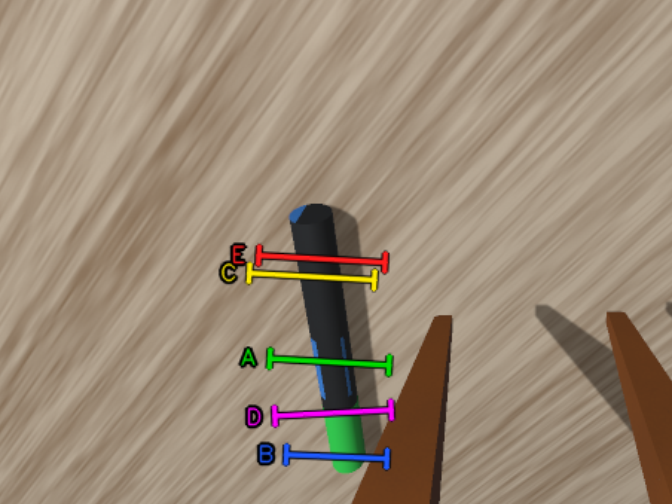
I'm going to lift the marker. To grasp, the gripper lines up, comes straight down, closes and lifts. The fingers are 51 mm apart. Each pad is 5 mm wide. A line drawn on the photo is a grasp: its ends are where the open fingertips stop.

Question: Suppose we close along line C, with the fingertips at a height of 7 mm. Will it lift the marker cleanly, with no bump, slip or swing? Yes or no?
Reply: Yes
